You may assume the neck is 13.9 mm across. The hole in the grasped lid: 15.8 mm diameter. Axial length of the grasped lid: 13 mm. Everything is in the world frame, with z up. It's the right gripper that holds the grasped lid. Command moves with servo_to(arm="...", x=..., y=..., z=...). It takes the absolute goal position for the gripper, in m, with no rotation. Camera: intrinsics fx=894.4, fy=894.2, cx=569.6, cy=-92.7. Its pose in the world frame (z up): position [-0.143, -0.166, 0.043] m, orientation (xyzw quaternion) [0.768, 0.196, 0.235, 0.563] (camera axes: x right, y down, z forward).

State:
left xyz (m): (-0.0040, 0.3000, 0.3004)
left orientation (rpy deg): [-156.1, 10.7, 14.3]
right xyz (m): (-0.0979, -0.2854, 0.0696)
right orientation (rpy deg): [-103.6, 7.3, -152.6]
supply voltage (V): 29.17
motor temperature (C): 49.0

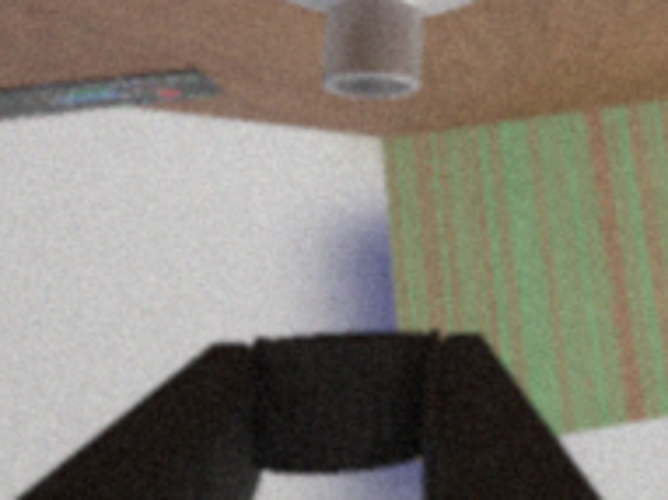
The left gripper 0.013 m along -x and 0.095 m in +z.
servo_to(arm="left", x=-0.0170, y=0.3000, z=0.3954)
